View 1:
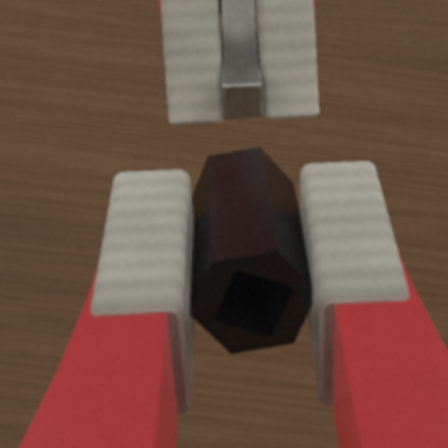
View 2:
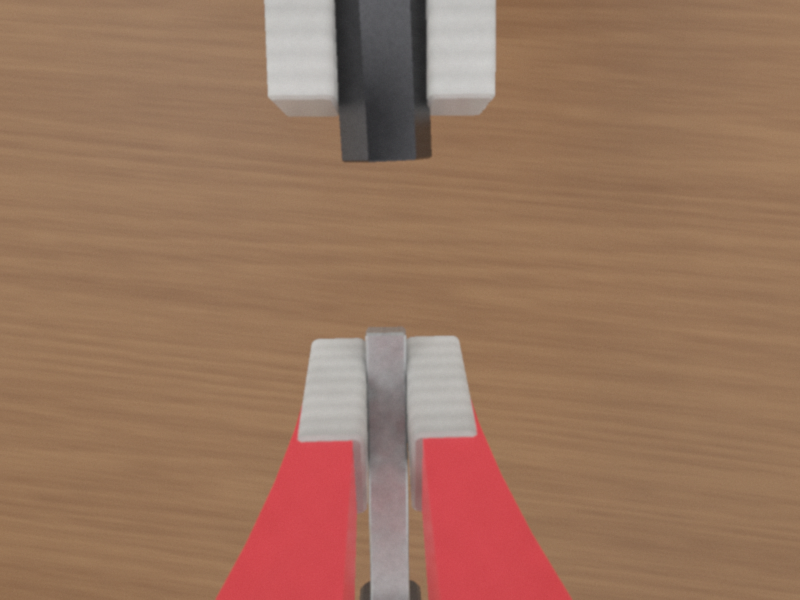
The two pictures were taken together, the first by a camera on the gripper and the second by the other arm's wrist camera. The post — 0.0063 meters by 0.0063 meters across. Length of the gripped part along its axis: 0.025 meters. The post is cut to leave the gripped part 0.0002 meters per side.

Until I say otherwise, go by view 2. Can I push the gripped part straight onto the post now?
Not yet. Tilt the gripped part's rear end 2° right and 7° away from the camera, pivoting on its leading end. Roll it 23° counterclockwise, as seen from its rear end. Shift the gripped part 0.7 mm left and 1.5 mm away from the camera. Then push it straight on.
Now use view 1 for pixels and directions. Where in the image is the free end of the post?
[242, 102]
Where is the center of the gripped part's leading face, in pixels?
[241, 190]
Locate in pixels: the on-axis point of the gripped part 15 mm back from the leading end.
[248, 251]
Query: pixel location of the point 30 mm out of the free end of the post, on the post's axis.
[248, 216]
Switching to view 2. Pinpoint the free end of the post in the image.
[385, 329]
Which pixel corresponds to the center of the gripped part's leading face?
[387, 160]
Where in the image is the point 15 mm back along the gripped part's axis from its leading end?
[382, 55]
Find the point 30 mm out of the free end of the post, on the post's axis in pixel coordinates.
[382, 137]
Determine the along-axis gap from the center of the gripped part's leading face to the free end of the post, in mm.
26.3
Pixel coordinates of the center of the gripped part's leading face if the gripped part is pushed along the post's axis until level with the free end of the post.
[390, 331]
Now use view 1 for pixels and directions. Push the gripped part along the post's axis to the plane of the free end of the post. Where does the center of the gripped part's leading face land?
[238, 93]
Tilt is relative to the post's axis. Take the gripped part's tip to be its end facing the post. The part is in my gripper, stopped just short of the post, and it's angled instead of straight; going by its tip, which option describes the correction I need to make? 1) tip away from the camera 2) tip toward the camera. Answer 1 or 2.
2
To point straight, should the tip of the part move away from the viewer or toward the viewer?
toward
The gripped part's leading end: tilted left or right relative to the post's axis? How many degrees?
2° left
